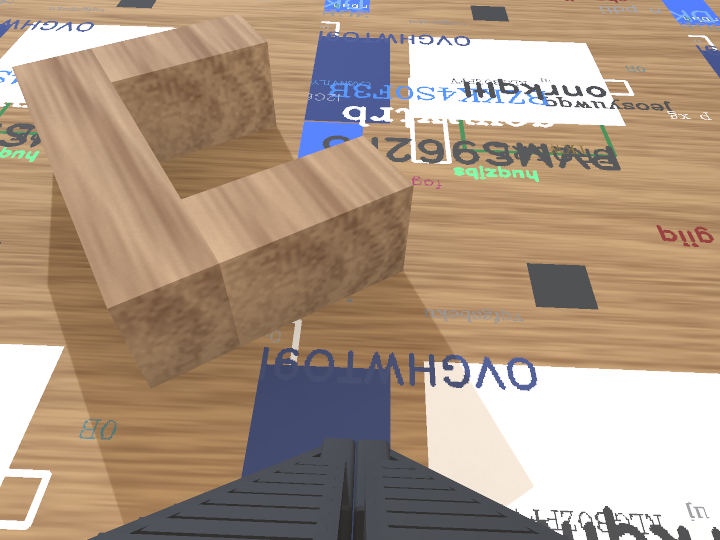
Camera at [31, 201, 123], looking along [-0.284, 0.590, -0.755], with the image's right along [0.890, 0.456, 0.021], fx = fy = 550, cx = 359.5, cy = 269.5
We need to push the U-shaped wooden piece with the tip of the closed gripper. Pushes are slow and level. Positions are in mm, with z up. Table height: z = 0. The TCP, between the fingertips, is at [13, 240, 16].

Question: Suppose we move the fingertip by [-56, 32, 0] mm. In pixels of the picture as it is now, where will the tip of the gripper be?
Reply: [222, 258]

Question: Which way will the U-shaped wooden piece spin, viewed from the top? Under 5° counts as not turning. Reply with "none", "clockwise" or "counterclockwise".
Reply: none
